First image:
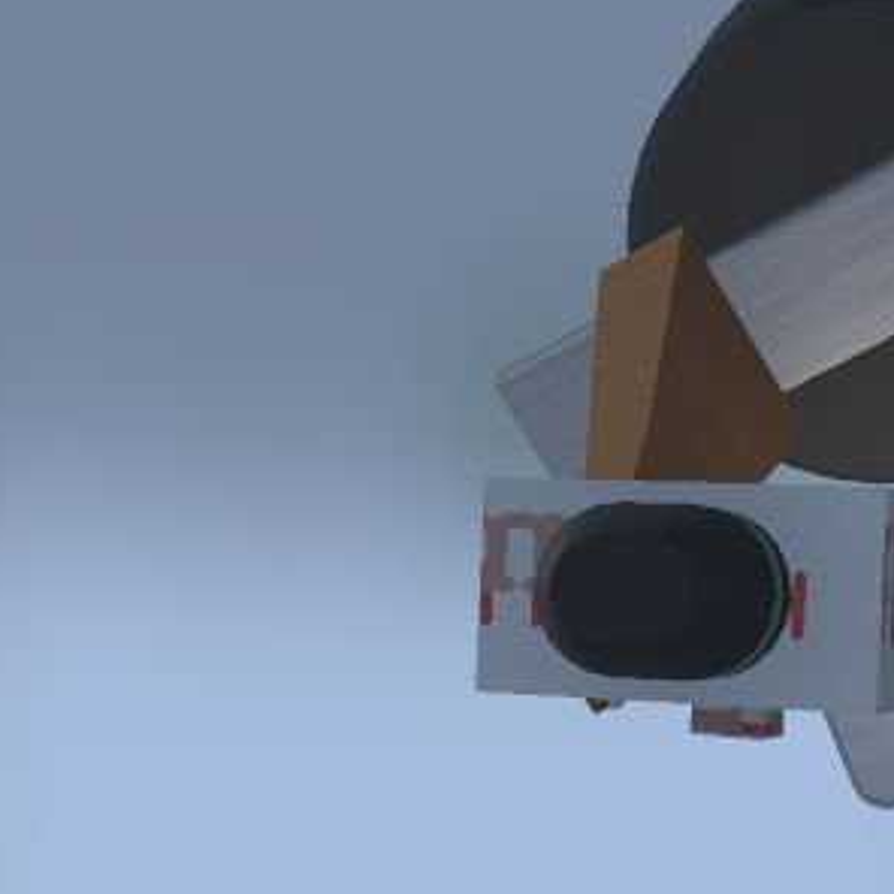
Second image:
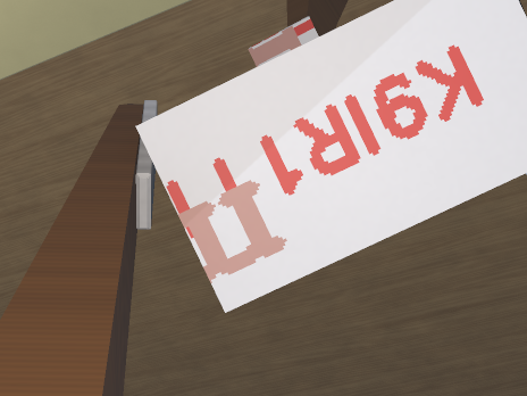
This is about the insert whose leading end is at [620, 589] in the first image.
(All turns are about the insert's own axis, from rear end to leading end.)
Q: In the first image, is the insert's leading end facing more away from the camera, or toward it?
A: toward
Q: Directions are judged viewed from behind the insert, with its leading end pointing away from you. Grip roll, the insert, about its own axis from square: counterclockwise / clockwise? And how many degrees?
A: counterclockwise, 27°
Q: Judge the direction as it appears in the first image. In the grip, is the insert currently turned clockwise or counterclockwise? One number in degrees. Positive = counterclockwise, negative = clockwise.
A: -27
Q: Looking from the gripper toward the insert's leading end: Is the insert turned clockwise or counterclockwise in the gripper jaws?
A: counterclockwise
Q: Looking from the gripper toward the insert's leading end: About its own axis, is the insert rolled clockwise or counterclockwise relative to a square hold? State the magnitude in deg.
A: counterclockwise, 27°
